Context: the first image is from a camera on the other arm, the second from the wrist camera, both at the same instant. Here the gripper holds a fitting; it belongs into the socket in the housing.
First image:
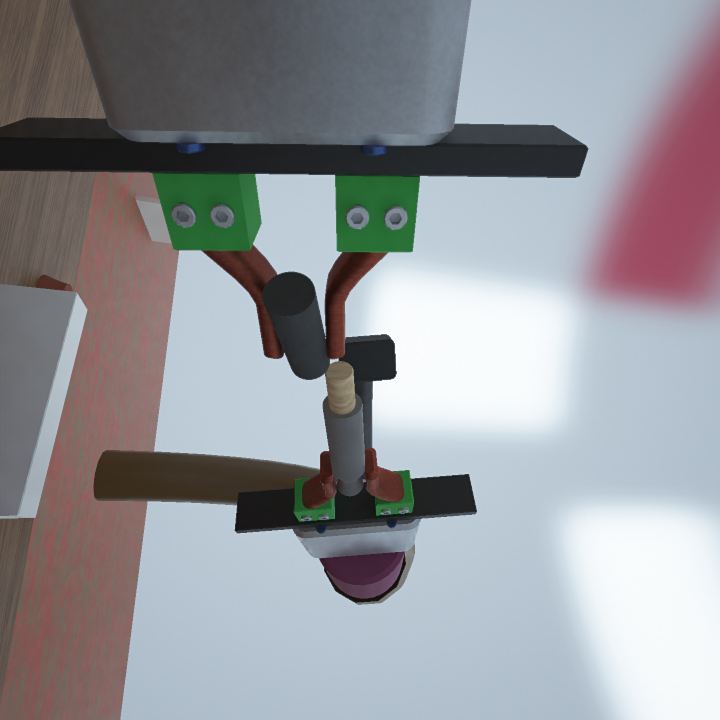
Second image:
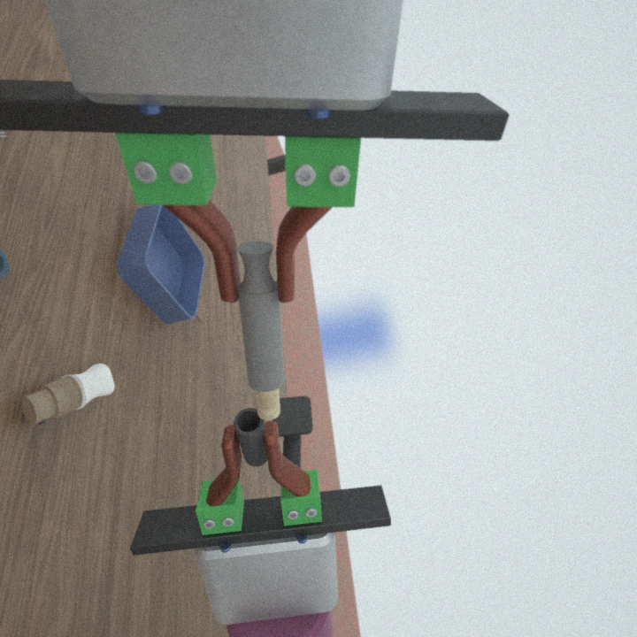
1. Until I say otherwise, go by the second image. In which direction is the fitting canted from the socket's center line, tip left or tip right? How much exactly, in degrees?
left, 4 degrees
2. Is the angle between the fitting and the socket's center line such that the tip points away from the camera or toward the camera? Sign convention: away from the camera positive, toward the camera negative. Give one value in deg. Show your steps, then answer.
If it were straight, the fitting would be seen about 26° from end-on
It's seen about 46° from end-on
Its rear end leans 46 - 26 = 20° away from the camera, so its tip points toward the camera
Final answer: -20
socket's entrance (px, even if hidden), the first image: (310, 362)
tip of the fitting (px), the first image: (339, 370)
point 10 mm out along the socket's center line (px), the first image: (314, 375)
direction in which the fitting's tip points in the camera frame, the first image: [-0.03, -0.71, -0.70]
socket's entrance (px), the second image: (248, 421)
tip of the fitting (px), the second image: (269, 412)
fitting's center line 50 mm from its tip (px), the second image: (259, 299)
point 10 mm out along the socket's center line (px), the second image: (246, 409)
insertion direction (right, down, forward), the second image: [-0.04, 0.63, 0.77]
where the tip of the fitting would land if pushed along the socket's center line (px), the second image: (269, 417)
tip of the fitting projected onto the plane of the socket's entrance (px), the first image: (337, 364)
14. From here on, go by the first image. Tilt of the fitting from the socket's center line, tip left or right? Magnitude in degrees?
right, 5 degrees
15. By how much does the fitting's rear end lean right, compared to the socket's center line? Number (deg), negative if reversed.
-5
